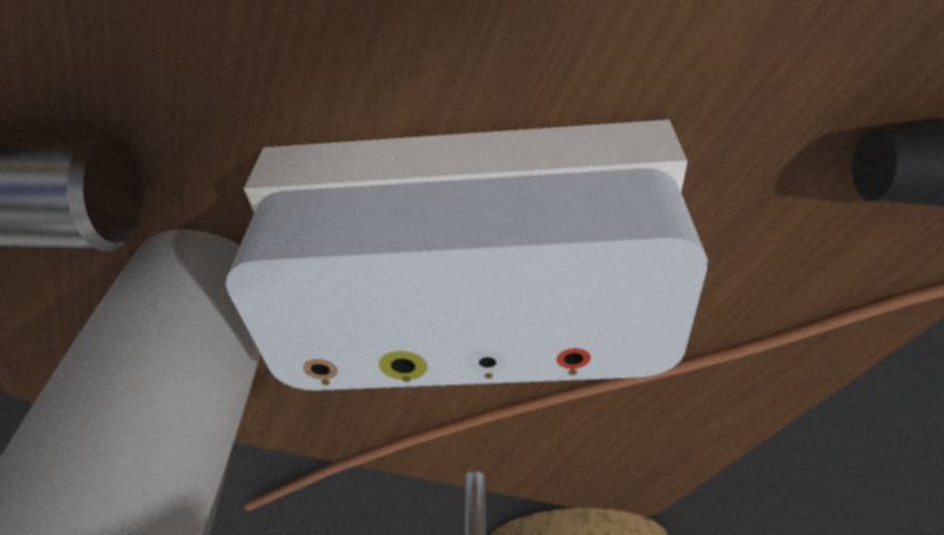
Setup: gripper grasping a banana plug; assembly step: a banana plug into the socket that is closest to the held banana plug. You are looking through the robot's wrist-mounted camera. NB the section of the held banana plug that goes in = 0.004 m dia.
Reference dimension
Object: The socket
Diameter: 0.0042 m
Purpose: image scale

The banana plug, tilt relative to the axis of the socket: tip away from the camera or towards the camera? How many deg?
4° away
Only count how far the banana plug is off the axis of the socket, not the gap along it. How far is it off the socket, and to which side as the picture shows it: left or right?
3 mm to the left
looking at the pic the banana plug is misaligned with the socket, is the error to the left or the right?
to the left
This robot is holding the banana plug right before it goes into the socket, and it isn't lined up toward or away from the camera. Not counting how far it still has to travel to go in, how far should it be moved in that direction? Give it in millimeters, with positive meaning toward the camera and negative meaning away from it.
+1 mm
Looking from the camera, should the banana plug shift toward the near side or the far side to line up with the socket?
Near side
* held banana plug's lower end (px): [475, 474]
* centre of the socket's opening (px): [487, 362]
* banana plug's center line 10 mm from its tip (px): [475, 523]
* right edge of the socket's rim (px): [496, 362]
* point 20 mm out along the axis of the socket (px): [488, 441]
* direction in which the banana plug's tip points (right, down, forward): [0.00, -0.65, 0.76]
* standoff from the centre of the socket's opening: 27 mm
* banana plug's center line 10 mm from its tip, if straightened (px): [474, 525]
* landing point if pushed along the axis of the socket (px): [475, 365]
